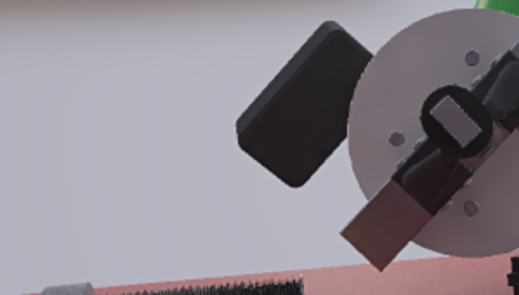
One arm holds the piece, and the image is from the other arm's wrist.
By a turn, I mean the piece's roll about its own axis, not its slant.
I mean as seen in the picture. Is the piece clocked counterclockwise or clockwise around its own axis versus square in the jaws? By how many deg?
clockwise, 3 deg
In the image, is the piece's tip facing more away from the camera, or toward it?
toward
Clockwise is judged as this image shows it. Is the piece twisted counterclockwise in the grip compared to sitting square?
no
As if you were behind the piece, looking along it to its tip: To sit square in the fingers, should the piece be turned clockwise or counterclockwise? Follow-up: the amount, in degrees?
clockwise, 3 deg
